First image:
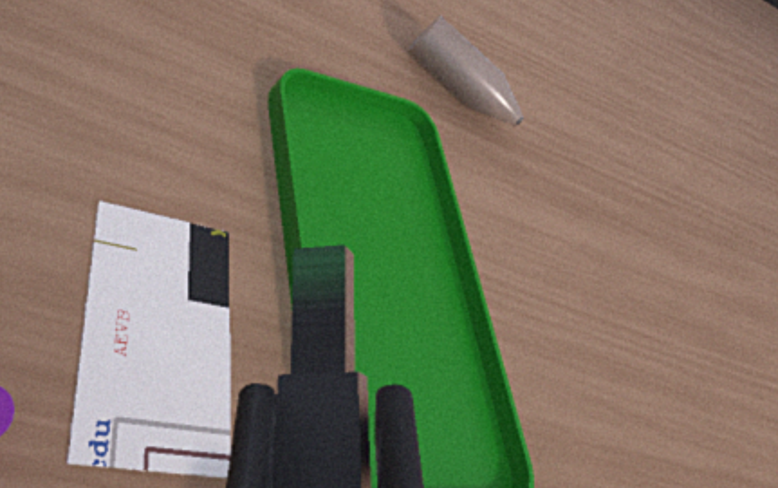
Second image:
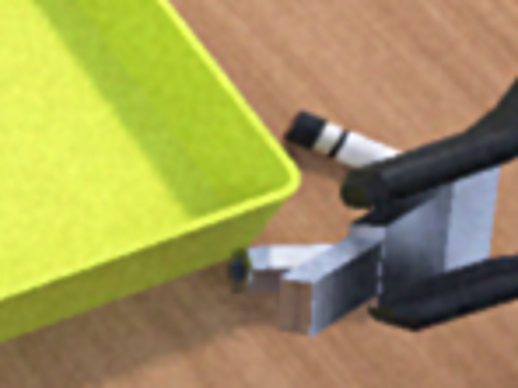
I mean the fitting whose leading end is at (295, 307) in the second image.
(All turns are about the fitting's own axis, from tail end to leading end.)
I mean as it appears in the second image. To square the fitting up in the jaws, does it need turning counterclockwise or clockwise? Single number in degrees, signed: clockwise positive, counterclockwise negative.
-17
